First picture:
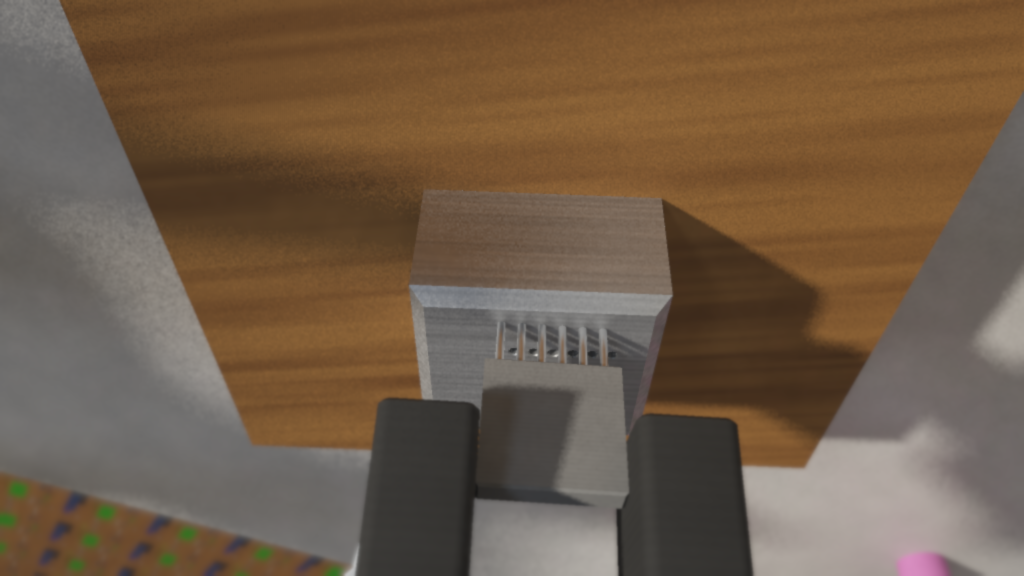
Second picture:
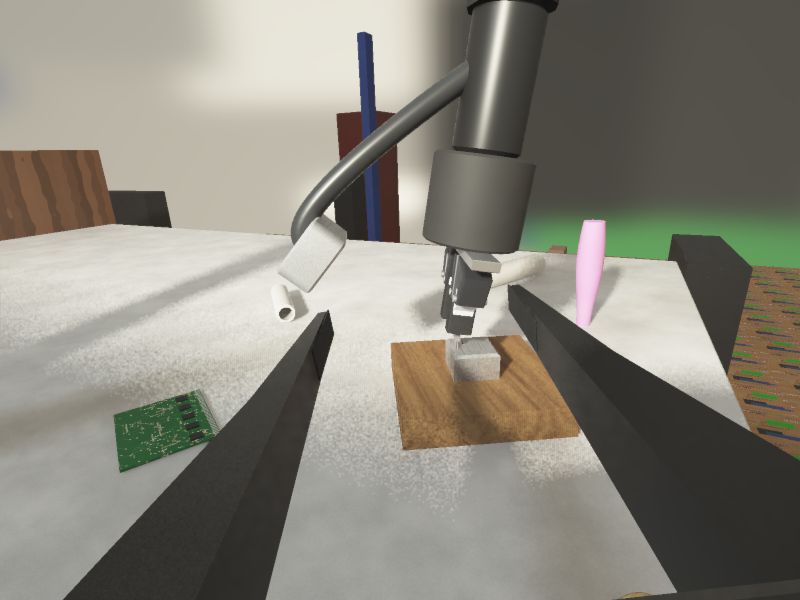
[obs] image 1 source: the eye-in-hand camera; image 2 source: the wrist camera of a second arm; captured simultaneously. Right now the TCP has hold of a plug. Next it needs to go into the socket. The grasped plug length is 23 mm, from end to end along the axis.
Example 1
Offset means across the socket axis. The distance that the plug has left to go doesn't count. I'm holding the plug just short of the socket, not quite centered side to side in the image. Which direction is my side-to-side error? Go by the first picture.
Leftward.

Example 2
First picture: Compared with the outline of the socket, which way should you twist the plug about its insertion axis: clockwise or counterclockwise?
Twist it counterclockwise.

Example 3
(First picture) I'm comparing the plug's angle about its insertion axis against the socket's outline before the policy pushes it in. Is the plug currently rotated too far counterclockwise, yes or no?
No.

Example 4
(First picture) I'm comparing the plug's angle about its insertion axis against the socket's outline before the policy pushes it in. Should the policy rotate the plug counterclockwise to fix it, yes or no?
Yes.

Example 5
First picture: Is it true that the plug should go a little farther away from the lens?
Yes
